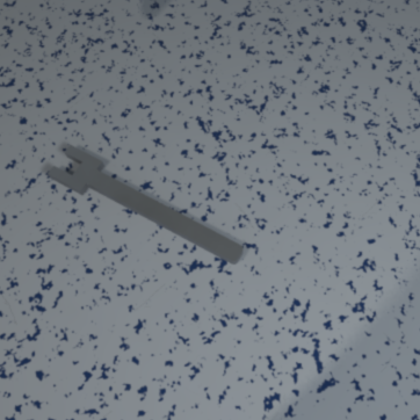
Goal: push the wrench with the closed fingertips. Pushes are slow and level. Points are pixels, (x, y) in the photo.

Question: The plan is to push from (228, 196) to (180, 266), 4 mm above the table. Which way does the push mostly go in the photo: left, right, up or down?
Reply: down

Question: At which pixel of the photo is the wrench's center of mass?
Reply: (138, 202)

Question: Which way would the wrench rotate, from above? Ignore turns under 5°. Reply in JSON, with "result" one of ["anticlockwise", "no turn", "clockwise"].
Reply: {"result": "clockwise"}
